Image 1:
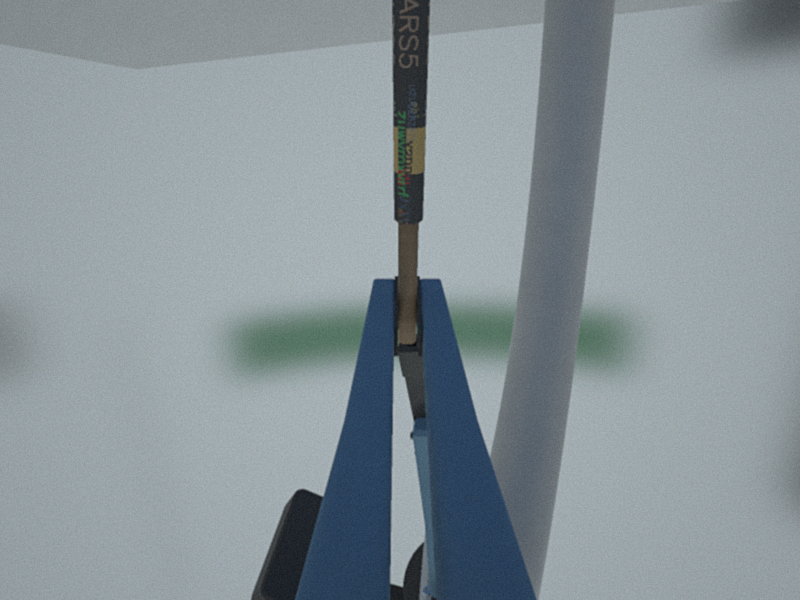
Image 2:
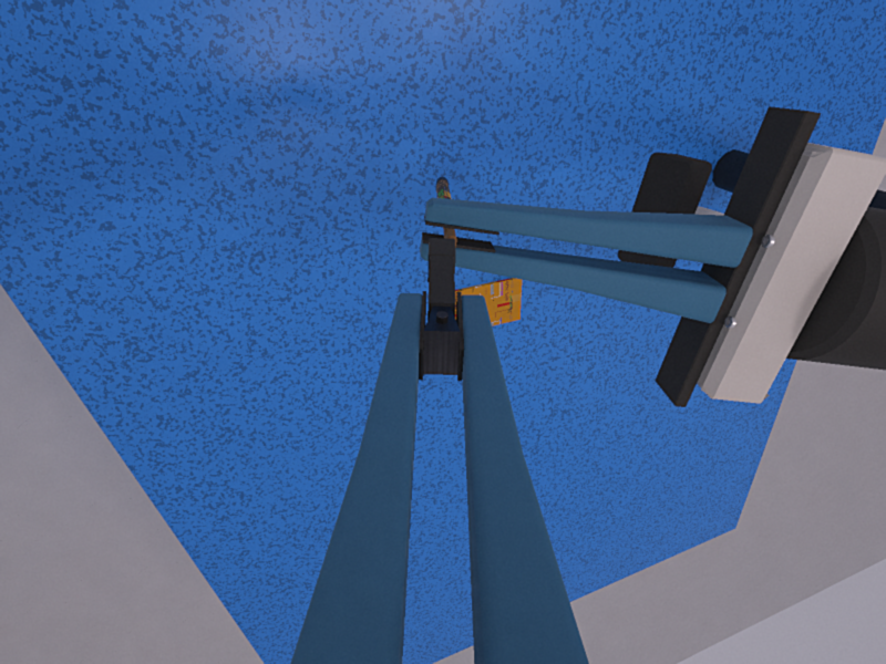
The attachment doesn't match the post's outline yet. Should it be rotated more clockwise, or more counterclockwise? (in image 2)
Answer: It should be rotated more clockwise.
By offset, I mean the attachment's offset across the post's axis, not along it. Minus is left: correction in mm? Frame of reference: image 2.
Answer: 3.7 mm
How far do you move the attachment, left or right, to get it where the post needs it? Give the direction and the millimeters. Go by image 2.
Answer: 3.7 mm right
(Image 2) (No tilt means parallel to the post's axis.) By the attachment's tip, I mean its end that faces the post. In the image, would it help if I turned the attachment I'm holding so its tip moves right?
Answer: No
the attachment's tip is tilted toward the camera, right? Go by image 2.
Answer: yes
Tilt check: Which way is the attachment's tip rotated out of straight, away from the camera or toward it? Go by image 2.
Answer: The tip is rotated 8° toward the camera.
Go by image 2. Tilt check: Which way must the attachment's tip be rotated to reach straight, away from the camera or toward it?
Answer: The tip must be rotated 8° away from the camera.
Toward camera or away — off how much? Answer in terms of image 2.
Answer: 1.6 mm away from the camera.
